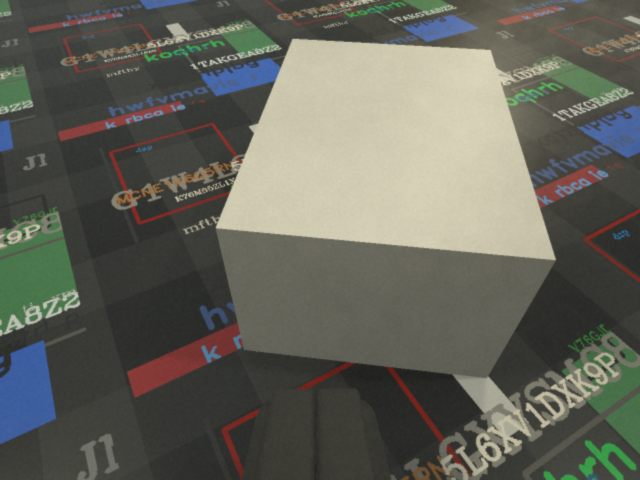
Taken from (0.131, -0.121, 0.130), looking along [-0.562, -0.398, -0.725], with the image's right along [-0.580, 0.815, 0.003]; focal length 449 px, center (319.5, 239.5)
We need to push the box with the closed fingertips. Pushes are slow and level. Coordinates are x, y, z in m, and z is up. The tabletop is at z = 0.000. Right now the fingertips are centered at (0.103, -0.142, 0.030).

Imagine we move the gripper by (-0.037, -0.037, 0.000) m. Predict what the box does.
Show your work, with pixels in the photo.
The push goes from (316, 442) to (286, 261).
In the photo, it goes mostly up.
The center of mass is at (377, 187). Projected to the push's height, it's at (378, 182).
The push's line passes left of the center of mass.
Pushing up, left of the center of mass, turns it clockwise.
Answer: It slides, and turns clockwise by about 10° (seen from above).

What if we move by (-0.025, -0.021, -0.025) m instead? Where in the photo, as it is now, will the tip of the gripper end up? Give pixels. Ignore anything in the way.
(308, 361)

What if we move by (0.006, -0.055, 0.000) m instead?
(127, 333)

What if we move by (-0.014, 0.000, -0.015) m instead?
(347, 419)

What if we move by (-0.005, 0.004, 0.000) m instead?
(346, 434)
